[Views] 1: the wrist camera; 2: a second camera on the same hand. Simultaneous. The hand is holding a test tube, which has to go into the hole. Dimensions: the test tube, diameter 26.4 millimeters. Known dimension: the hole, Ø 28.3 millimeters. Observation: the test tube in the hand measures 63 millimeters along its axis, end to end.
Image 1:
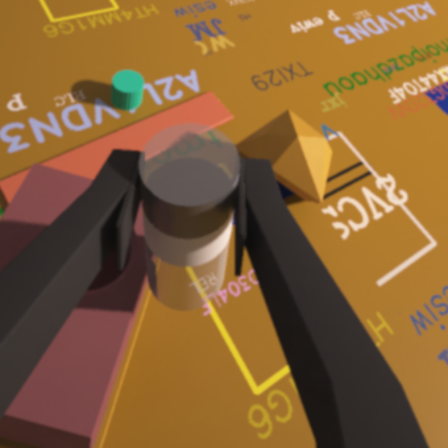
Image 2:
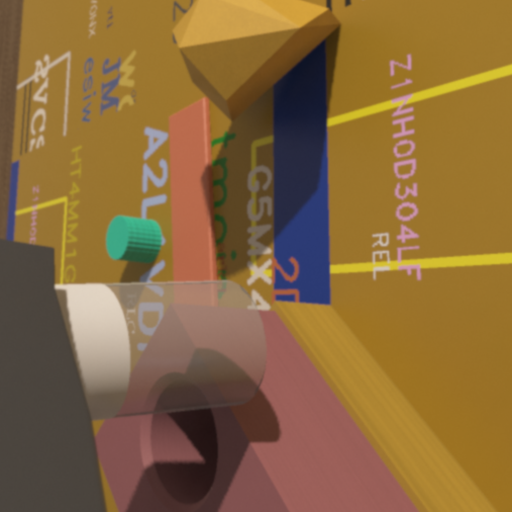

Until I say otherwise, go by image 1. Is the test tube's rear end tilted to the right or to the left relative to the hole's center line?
left

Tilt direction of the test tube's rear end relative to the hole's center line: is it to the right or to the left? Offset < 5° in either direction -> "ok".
left

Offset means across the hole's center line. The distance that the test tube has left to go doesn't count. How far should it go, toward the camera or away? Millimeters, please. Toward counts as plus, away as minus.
-6.2 mm

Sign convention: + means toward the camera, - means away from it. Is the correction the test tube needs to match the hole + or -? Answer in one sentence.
The correction is -.

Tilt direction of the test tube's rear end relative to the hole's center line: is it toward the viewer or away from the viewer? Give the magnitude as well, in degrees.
away, 1°
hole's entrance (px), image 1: (90, 247)
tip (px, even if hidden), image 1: (186, 272)
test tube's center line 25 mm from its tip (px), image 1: (187, 235)
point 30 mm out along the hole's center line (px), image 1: (92, 202)
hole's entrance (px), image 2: (176, 441)
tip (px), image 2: (232, 341)
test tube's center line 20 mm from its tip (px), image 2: (151, 346)
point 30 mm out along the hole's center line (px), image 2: (65, 444)
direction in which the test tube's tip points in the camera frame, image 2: [0.92, 0.03, 0.39]
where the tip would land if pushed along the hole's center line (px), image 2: (243, 341)
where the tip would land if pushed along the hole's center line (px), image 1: (185, 276)

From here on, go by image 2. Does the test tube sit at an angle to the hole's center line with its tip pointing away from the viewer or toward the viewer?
toward

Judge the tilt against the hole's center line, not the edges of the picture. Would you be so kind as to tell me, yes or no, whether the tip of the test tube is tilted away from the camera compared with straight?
No

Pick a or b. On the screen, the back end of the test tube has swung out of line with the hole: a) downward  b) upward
a

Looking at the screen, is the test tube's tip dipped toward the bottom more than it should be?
No
